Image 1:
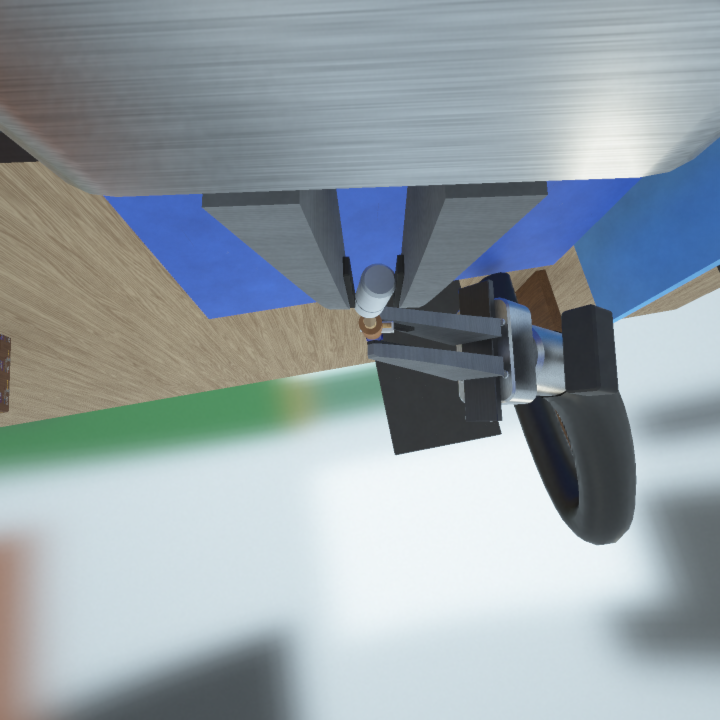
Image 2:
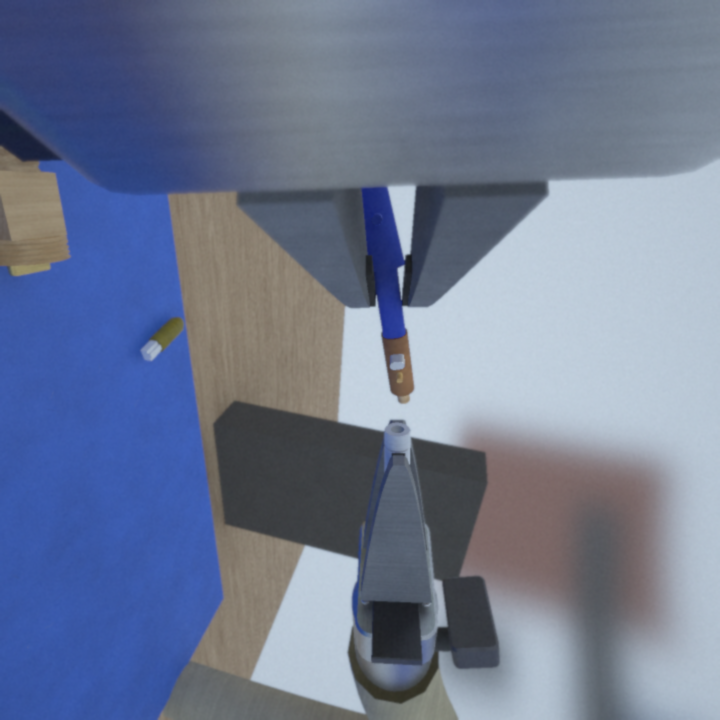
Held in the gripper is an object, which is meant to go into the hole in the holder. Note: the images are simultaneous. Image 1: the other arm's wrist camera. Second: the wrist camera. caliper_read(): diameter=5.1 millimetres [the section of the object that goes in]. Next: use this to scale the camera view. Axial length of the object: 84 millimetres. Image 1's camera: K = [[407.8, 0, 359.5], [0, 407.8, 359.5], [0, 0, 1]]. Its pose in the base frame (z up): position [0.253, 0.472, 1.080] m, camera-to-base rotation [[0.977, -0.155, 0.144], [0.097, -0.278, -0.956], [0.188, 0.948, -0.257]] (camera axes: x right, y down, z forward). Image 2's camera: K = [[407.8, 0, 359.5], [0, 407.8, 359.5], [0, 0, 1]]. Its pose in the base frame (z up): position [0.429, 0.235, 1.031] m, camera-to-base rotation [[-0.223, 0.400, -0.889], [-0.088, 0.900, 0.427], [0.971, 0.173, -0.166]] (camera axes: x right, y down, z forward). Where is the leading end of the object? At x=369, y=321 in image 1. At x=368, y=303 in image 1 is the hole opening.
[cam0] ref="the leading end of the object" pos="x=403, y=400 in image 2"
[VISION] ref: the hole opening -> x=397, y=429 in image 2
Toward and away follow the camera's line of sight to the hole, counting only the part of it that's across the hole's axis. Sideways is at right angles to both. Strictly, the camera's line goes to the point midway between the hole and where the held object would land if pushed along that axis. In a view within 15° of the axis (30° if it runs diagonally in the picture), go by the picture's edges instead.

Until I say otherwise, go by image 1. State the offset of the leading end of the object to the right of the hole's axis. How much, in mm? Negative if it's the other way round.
3.4
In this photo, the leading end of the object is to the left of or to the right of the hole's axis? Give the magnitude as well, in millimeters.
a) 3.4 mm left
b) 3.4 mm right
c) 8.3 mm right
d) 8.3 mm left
b
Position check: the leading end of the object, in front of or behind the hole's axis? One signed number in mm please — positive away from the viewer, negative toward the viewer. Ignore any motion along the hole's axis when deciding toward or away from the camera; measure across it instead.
-0.9
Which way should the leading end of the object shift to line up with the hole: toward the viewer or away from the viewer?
away
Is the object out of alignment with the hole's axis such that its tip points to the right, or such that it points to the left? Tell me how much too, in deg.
left, 6°
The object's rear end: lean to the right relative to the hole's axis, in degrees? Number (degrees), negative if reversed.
6
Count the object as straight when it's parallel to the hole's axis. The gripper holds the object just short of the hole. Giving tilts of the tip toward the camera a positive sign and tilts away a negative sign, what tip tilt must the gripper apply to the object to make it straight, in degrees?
-12°
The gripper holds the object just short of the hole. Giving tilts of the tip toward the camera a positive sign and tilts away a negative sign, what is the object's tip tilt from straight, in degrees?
+12°
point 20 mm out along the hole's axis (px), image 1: x=361, y=318
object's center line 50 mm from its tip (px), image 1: x=373, y=333
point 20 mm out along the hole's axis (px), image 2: x=398, y=388
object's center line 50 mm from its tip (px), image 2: x=387, y=288
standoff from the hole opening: 15.9 mm
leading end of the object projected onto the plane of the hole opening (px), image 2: x=403, y=432
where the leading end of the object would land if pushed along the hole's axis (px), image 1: x=375, y=309
